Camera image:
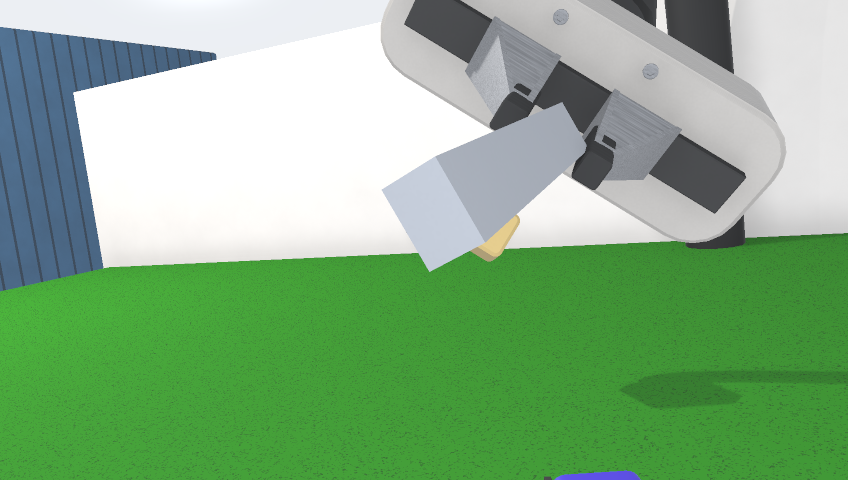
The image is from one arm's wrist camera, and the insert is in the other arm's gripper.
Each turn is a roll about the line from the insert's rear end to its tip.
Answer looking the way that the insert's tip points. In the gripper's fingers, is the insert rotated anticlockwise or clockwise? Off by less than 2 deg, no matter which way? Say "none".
anticlockwise
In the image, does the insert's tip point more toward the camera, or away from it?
toward
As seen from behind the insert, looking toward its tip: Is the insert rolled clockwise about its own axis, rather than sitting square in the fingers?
no
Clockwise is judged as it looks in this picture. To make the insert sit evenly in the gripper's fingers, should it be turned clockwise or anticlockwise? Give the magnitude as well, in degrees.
anticlockwise, 26.9 deg
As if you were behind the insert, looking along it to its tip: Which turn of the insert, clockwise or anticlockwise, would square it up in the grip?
clockwise
